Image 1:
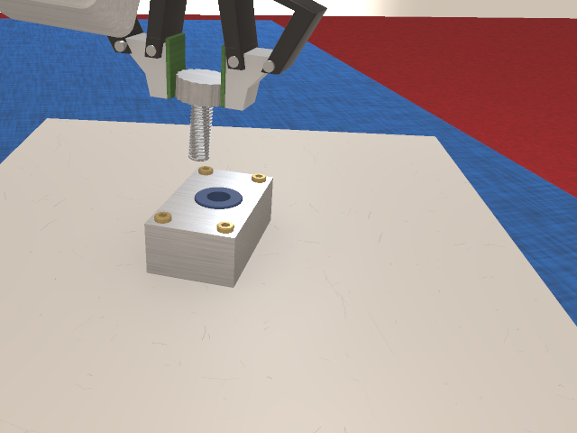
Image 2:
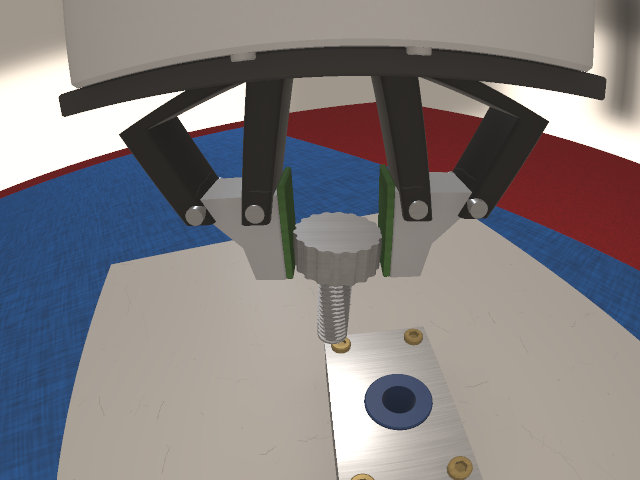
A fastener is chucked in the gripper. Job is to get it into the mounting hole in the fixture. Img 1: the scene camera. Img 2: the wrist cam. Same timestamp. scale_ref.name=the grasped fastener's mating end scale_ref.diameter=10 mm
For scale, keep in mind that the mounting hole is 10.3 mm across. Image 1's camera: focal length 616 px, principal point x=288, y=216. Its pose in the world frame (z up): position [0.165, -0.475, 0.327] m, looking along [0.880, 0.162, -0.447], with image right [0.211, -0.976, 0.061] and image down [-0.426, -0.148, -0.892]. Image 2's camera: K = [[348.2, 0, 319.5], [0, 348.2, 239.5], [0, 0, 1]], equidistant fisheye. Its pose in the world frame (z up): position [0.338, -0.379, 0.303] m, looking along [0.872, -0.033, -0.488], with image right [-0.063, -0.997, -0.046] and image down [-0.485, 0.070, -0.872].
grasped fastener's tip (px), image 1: x=198, y=157
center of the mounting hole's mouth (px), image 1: x=218, y=196
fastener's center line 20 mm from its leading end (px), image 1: x=201, y=116
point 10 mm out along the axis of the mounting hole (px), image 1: x=218, y=175
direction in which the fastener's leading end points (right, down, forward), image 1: [-0.13, 0.88, 0.46]
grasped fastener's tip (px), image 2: x=332, y=334
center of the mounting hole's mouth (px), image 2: x=399, y=399
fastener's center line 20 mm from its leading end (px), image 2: x=335, y=285
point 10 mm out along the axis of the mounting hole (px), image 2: x=403, y=379
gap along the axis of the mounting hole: 6.5 mm
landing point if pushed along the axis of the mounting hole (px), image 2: x=332, y=347
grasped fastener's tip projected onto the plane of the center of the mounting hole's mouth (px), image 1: x=198, y=170

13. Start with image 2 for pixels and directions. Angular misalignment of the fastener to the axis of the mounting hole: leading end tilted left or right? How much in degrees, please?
4 degrees left

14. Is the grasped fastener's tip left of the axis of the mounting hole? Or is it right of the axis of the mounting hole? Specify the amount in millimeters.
22.1 mm left

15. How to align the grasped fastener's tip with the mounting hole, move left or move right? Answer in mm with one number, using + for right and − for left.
+22.1

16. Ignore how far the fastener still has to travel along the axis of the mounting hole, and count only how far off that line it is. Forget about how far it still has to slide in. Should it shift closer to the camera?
Yes

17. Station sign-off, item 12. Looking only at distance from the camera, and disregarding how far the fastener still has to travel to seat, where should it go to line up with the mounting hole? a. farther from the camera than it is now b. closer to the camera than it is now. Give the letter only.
b
